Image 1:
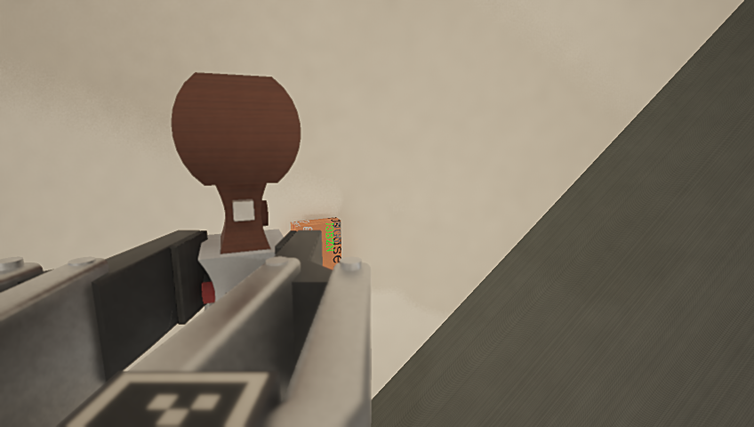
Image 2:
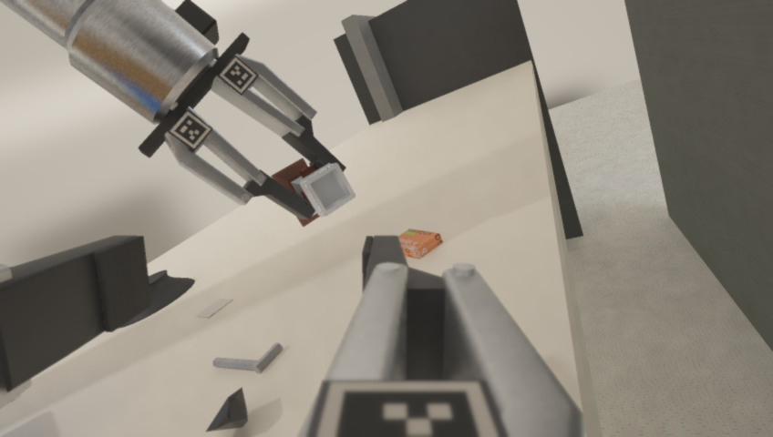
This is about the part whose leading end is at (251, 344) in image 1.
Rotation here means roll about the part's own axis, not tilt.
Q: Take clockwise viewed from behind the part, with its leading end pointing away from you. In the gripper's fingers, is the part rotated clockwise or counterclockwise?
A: counterclockwise
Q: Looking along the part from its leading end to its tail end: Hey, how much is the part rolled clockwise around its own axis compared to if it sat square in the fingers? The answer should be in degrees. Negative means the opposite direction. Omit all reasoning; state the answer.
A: 22
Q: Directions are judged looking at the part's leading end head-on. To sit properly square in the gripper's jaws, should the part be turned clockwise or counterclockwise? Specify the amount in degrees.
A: counterclockwise, 22°
